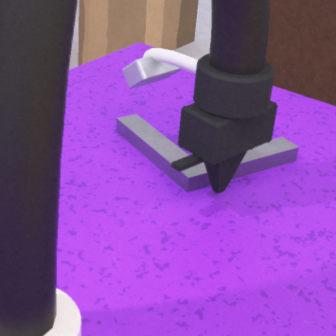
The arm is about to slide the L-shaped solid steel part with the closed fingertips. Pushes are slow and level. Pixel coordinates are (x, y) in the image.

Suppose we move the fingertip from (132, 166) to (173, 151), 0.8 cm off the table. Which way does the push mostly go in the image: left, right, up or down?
right

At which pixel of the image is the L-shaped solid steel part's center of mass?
(199, 154)

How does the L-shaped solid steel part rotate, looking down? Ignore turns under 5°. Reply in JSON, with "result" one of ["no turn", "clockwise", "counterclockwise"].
{"result": "clockwise"}
